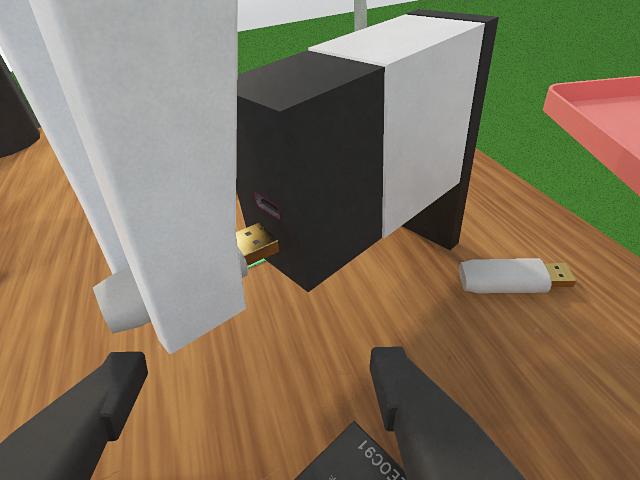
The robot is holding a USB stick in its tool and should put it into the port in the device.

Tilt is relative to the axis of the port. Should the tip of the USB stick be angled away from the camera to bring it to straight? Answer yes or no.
yes

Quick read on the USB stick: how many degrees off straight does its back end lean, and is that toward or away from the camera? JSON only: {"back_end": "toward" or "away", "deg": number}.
{"back_end": "away", "deg": 4.3}

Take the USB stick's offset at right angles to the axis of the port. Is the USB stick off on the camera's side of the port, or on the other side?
the camera's side

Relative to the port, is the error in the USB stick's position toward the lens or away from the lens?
Toward the lens

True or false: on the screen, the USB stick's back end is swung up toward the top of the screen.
True

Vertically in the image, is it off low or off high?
Low

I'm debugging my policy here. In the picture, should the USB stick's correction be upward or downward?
Upward

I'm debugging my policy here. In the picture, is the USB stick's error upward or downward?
Downward
